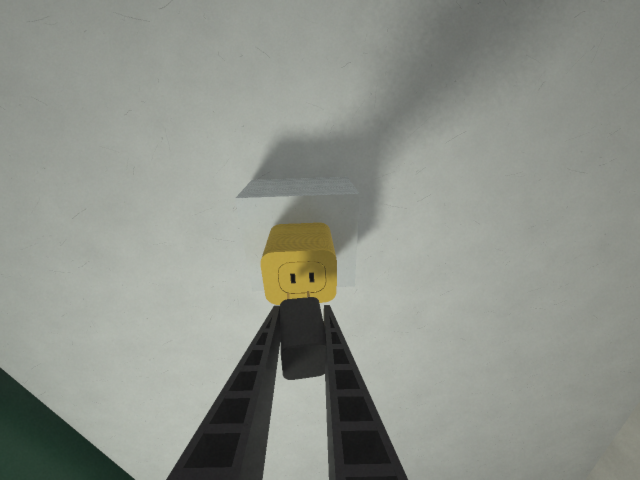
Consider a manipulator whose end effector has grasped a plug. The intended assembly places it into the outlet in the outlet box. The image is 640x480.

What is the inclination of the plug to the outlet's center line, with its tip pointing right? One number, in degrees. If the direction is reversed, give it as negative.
-6

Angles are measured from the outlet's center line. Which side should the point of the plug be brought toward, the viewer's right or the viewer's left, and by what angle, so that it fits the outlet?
The viewer's right, 6°

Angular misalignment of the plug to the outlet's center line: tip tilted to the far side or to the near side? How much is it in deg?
near side, 3 degrees

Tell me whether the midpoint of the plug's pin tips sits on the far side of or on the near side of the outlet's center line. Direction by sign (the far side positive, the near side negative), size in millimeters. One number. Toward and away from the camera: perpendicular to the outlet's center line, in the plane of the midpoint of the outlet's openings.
4.8

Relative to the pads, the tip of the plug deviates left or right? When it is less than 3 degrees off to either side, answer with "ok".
left

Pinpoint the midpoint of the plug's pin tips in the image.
(298, 295)

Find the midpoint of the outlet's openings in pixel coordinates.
(302, 277)

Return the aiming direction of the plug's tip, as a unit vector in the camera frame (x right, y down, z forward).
[-0.15, -0.48, 0.86]

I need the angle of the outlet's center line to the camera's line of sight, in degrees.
35 degrees

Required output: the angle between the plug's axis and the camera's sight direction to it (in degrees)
42 degrees

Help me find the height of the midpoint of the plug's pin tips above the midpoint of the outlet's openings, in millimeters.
12.3 mm

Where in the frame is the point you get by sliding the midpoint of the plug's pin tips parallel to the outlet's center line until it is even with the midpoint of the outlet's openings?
(298, 283)
